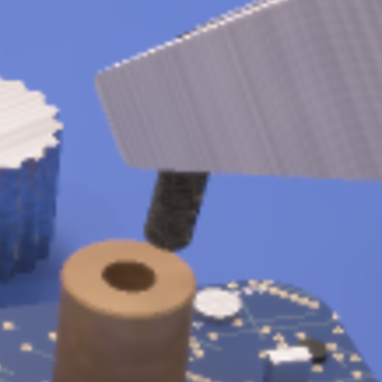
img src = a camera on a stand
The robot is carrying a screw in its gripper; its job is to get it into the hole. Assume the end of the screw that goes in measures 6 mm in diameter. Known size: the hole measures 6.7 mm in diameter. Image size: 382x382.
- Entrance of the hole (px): (129, 276)
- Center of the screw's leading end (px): (167, 235)
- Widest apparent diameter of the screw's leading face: 49 px
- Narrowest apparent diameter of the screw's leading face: 34 px
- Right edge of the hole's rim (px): (156, 279)
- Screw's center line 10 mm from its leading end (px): (183, 175)
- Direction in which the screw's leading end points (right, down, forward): [-0.10, 0.73, 0.68]
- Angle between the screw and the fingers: 44 degrees
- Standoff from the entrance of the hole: 8.1 mm
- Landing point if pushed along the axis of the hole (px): (161, 290)
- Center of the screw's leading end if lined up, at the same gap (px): (134, 221)
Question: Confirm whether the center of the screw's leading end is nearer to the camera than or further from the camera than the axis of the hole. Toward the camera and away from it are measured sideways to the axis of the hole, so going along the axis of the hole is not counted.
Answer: Nearer
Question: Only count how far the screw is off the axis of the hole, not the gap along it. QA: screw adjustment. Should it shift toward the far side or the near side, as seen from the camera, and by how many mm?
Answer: Far side, 2.2 mm
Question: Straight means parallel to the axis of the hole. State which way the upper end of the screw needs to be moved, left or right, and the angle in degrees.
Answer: Left, 6 degrees
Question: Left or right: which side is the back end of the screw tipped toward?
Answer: Right
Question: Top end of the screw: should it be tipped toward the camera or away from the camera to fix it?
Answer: away
